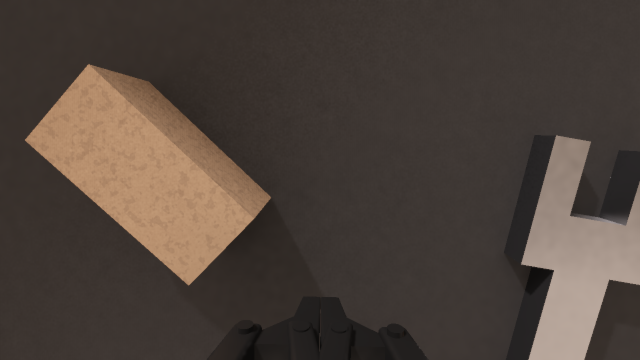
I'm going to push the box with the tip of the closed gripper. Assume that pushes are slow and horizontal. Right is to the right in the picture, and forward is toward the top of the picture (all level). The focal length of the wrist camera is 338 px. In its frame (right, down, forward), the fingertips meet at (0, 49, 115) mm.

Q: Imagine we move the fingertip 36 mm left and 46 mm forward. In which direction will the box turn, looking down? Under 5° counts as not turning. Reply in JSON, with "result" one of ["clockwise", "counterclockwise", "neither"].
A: {"result": "counterclockwise"}
